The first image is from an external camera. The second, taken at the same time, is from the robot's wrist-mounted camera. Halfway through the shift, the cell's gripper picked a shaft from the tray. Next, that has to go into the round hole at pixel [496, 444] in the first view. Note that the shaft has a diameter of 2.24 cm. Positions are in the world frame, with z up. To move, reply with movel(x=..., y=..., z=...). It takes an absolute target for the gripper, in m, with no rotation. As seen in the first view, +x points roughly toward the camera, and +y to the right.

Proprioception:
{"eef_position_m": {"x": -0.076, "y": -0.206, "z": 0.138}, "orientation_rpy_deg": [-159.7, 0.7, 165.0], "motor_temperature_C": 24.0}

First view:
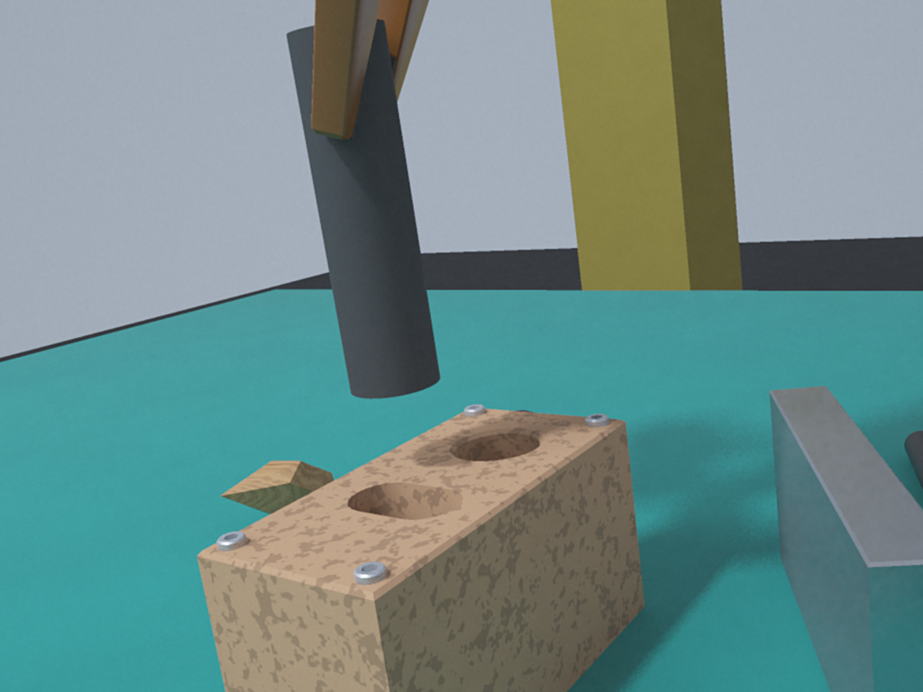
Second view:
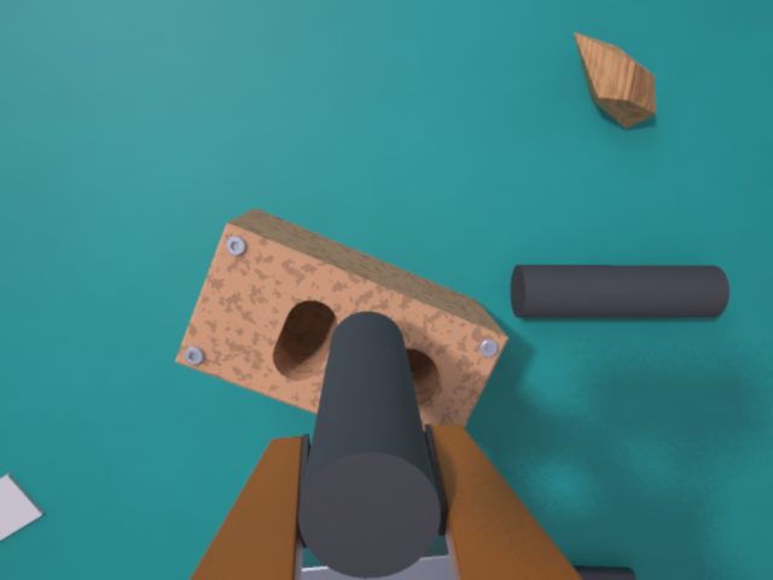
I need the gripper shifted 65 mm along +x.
movel(x=-0.011, y=-0.206, z=0.138)
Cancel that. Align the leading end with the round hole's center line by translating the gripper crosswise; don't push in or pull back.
movel(x=-0.083, y=-0.183, z=0.138)
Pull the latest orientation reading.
[-159.7, 0.7, 165.0]
